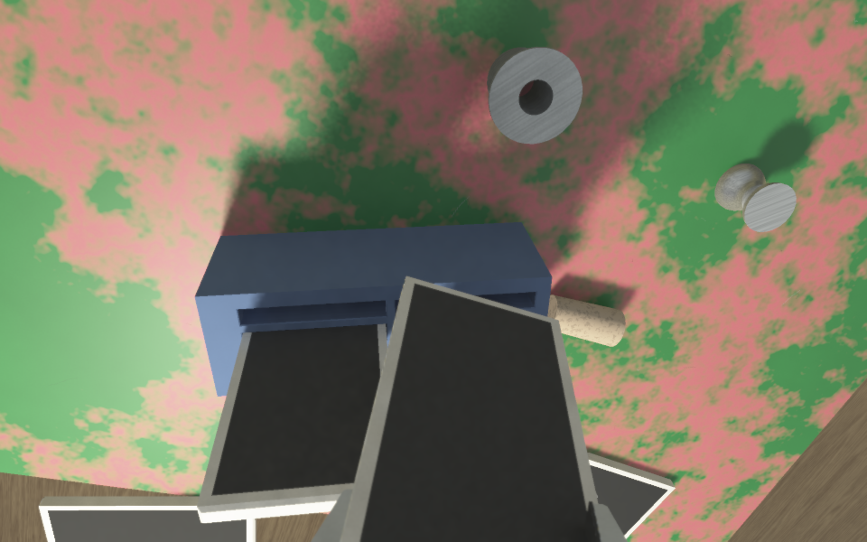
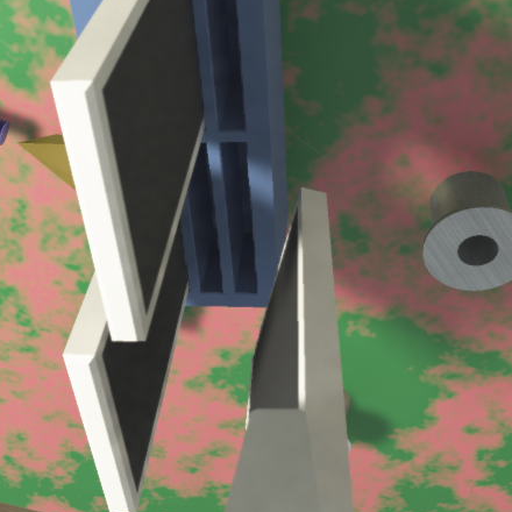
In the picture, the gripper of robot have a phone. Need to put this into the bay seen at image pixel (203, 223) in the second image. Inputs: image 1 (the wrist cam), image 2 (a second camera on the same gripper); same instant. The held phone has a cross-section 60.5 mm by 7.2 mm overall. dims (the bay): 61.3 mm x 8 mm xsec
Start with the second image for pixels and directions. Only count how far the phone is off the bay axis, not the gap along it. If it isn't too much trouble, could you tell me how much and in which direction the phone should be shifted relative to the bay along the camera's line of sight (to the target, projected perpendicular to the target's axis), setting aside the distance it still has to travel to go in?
4.8 mm away from the camera

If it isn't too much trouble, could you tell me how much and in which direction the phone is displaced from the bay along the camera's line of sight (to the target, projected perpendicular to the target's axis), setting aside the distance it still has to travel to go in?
4.8 mm toward the camera

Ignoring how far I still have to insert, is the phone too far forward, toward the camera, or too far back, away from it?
It's too far forward.

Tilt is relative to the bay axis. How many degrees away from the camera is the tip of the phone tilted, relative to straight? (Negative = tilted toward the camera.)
11.1°

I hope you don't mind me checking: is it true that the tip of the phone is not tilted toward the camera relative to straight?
Yes

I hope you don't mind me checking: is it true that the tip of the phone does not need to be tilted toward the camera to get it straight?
No

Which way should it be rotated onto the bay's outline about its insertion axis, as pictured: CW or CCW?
CCW

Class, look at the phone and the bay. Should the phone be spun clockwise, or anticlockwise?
anticlockwise

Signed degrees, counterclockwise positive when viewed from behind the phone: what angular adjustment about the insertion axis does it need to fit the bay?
+15.9

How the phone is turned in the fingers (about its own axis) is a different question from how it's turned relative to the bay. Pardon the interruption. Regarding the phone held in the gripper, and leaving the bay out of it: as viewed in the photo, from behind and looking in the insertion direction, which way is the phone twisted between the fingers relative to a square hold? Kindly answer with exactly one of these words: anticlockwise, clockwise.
clockwise

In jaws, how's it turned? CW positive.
+15.9°

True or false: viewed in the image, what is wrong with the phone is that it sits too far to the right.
True

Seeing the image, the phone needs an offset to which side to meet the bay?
The left

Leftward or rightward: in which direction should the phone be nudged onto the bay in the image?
Leftward
